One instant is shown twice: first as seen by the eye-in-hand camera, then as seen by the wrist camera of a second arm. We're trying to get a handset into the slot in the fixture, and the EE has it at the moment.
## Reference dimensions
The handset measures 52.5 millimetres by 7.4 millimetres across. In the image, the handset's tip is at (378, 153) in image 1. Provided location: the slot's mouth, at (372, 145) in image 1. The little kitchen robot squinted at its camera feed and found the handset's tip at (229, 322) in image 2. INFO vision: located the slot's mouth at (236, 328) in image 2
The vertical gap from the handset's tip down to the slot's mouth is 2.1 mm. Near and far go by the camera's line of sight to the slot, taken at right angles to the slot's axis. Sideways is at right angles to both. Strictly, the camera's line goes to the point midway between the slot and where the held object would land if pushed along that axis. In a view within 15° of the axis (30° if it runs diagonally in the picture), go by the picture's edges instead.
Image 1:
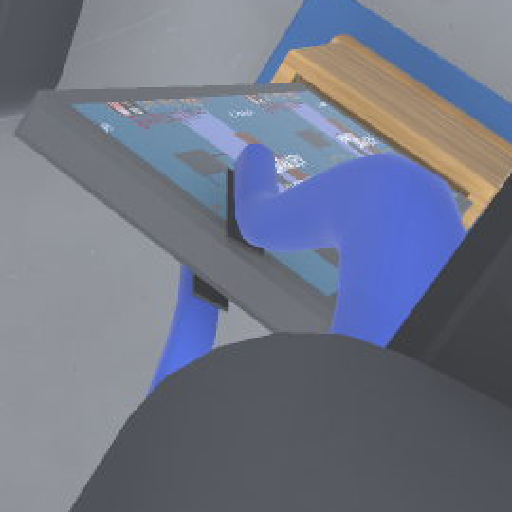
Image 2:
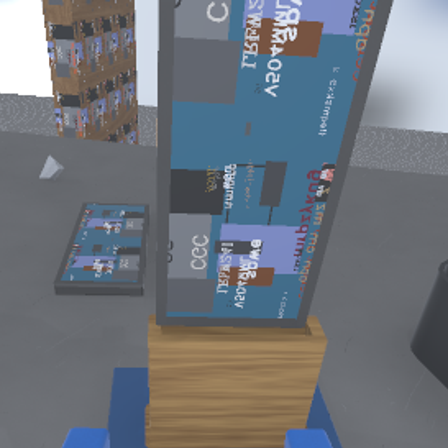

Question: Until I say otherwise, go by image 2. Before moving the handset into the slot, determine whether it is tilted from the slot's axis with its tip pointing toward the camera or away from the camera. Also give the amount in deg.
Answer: Away, 4°
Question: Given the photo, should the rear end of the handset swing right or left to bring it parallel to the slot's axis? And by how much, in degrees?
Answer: Left, 2°
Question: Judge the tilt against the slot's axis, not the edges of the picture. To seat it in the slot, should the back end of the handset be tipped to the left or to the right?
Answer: left
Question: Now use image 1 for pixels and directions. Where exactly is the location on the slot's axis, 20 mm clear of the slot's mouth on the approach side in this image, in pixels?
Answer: (352, 156)
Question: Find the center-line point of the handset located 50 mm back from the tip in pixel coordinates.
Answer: (328, 169)
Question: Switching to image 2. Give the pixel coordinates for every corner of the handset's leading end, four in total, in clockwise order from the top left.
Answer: (159, 317), (297, 320), (299, 328), (159, 325)
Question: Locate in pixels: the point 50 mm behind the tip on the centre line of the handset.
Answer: (249, 181)
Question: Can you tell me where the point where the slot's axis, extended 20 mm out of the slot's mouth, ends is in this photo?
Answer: (242, 277)
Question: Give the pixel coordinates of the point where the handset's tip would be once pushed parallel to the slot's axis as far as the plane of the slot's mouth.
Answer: (229, 327)
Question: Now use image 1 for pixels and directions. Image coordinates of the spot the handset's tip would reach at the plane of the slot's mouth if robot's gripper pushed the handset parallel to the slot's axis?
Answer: (380, 152)
